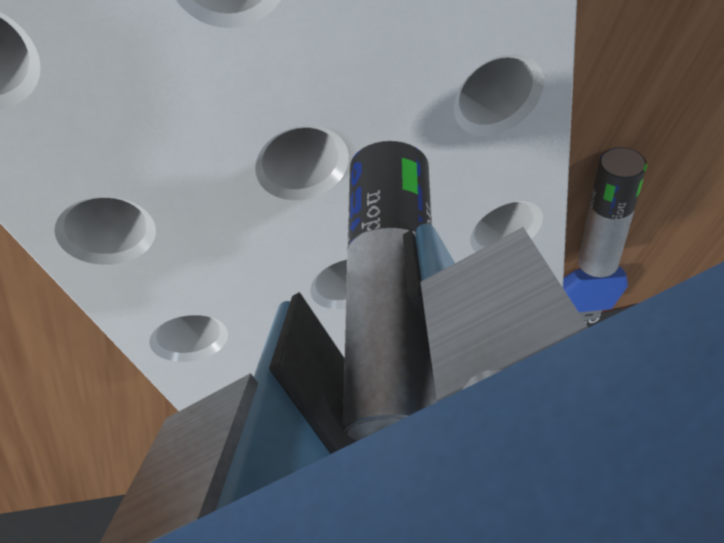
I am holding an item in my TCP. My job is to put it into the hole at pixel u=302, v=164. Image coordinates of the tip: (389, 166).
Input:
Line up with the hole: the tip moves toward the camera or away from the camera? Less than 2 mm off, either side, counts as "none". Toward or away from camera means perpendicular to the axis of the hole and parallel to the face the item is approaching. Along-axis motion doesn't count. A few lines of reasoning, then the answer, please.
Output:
Tip at (389, 166), hole at (302, 164)
Gap along the axis ≈ 10.5 mm
Pushed straight in, it lands at (373, 131)
Its miss has a component of 6.1 px toward the camera
Scale that way ≈ 4.01 px/mm
Offset = 6.1 / 4.01 = 1.5 mm
Answer: none

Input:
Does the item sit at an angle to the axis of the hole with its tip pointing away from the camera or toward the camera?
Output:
toward

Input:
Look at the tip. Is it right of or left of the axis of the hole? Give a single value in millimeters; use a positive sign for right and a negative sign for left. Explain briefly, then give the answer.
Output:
Tip at (389, 166), hole at (302, 164)
Gap along the axis ≈ 10.5 mm
Pushed straight in, it lands at (373, 131)
Its miss has a component of 78.4 px right
Scale that way ≈ 5.23 px/mm
Offset = 78.4 / 5.23 = 15.0 mm
Answer: 15.0

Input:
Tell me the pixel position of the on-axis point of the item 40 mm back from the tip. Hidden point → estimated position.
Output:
(391, 370)

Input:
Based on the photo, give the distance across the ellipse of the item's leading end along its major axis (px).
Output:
79 px

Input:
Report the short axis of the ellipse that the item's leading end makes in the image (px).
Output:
53 px

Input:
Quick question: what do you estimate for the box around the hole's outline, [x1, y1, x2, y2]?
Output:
[263, 132, 340, 194]

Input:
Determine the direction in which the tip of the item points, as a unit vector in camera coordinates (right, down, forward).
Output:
[0.01, -0.85, 0.53]

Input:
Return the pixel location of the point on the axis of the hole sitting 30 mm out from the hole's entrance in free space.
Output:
(339, 280)

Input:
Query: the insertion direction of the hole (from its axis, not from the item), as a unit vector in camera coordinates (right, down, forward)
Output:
[-0.25, -0.74, 0.62]
